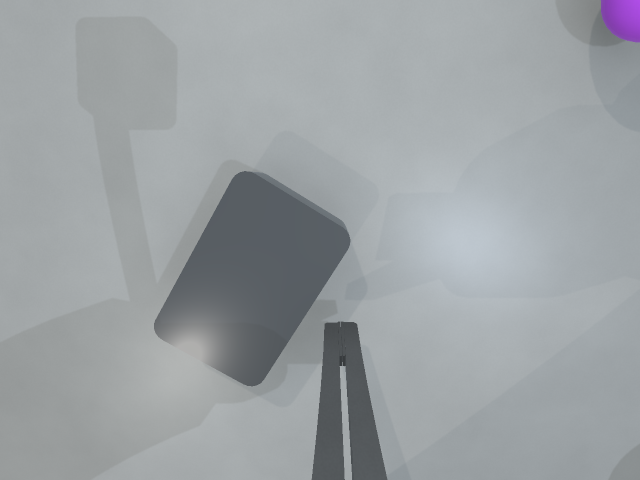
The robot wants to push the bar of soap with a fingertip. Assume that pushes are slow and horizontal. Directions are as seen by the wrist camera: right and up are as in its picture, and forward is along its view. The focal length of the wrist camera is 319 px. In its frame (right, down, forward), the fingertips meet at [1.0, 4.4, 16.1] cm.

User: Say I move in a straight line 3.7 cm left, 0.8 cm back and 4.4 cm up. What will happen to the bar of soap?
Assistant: It slides, and turns counterclockwise by about 35° (seen from above).
